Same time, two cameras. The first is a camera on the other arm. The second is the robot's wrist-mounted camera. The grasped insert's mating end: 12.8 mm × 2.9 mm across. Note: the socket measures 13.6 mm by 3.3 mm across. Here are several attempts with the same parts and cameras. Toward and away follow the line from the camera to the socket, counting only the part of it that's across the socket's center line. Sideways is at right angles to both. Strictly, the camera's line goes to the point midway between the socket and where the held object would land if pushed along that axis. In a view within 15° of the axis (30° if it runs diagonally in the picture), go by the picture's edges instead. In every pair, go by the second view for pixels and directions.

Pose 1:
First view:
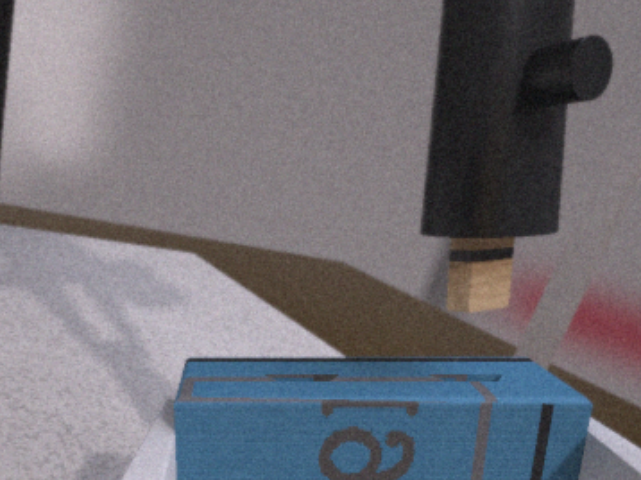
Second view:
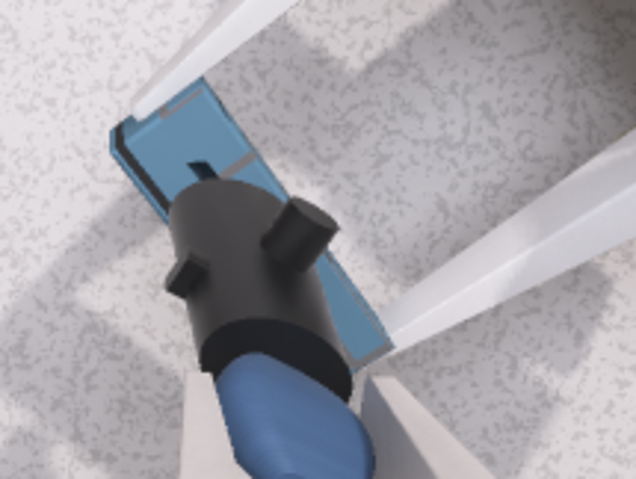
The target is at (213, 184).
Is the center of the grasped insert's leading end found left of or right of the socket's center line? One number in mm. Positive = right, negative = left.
1.5
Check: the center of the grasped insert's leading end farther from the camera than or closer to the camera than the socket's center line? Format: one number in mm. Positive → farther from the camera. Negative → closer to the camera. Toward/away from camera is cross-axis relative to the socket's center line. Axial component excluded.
-0.6
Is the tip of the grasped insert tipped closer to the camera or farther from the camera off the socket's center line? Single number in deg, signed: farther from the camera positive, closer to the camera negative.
-1.8

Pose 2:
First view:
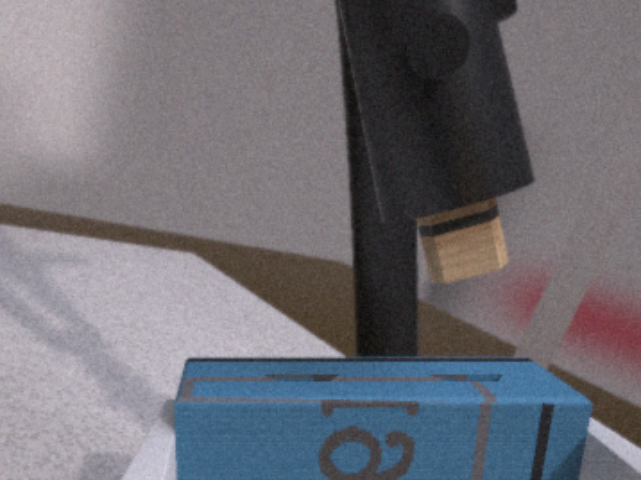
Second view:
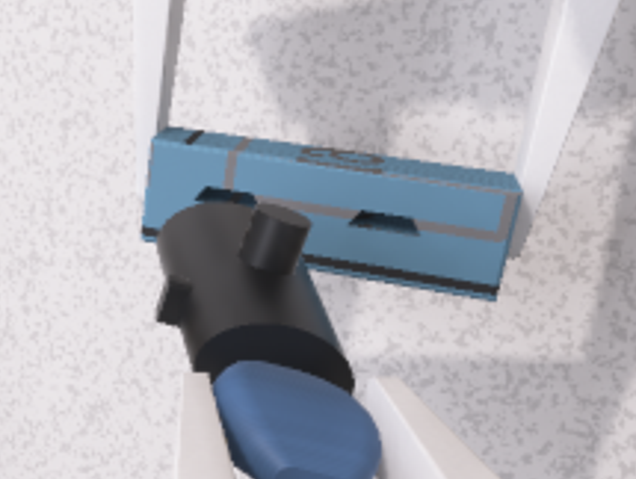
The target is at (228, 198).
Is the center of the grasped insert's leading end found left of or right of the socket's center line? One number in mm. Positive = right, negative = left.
1.4
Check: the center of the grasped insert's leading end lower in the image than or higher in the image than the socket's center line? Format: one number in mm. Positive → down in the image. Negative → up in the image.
0.7
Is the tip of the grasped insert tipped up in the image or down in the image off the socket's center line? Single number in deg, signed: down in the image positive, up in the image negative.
-3.5

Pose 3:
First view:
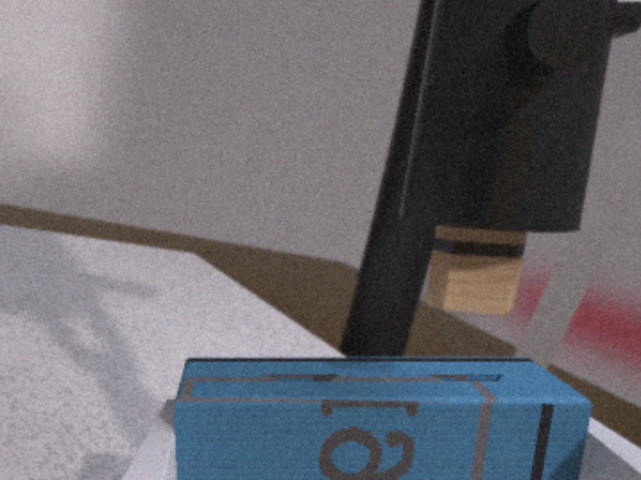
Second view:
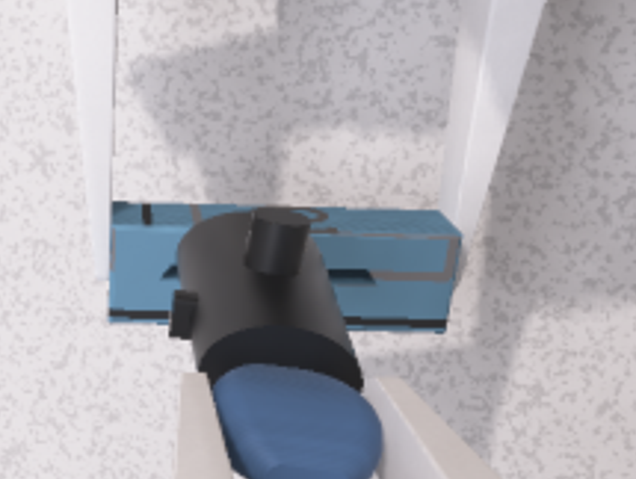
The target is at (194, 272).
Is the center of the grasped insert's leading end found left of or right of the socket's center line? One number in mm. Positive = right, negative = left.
10.4
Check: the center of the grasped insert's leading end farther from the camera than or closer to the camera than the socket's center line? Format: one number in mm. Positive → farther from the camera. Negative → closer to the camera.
-10.5
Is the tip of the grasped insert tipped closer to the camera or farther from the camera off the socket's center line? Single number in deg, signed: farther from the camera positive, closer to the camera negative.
1.8

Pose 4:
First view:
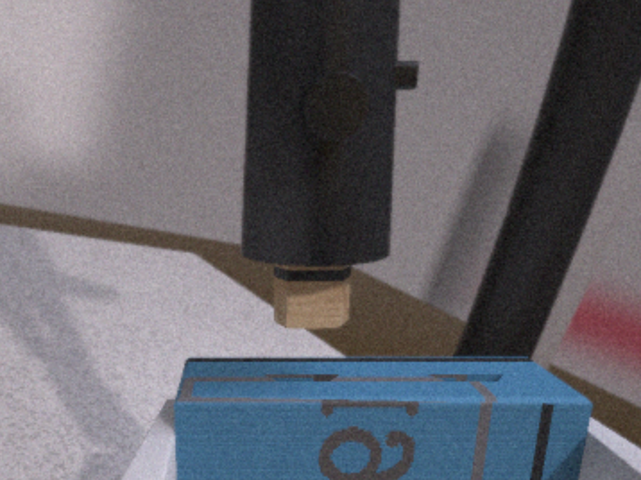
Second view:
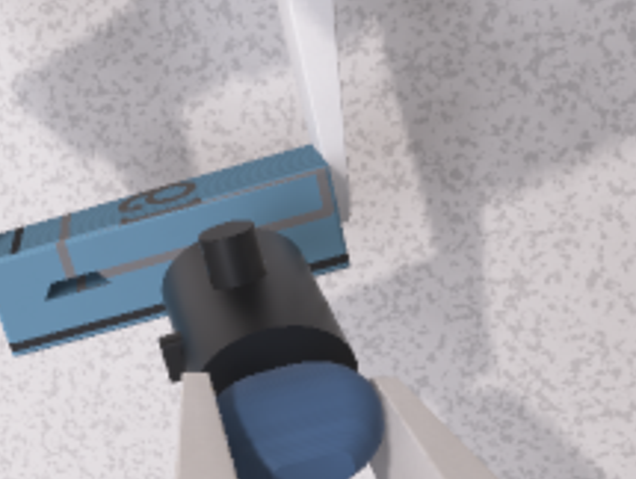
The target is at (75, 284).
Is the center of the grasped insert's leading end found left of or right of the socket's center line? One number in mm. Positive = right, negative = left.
27.8
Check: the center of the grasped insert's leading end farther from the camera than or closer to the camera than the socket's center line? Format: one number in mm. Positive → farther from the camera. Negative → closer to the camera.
-5.3
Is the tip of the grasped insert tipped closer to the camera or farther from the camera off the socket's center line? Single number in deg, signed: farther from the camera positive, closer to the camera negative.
5.2

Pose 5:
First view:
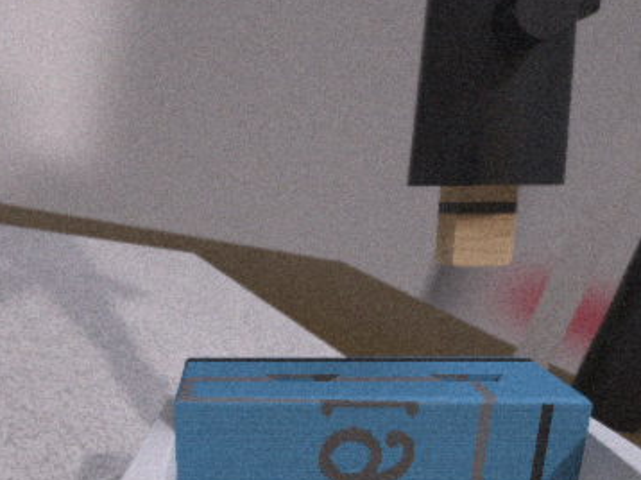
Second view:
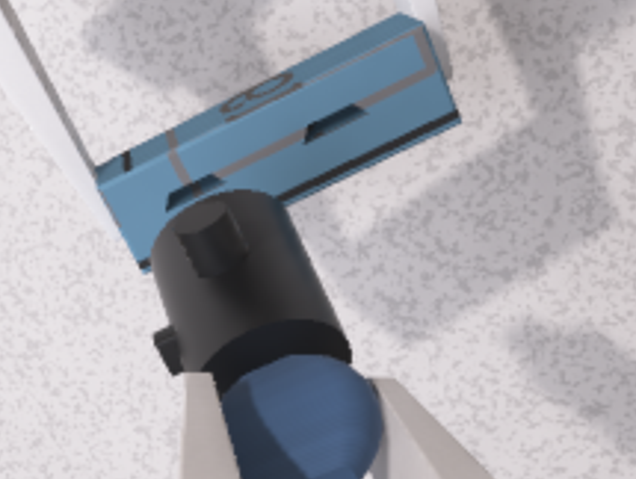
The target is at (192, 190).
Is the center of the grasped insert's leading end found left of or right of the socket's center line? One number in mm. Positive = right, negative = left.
1.3
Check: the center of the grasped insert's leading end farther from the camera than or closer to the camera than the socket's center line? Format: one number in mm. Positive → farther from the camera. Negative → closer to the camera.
-1.4
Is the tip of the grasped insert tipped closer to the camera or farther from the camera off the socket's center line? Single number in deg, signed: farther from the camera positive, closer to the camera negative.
-2.2
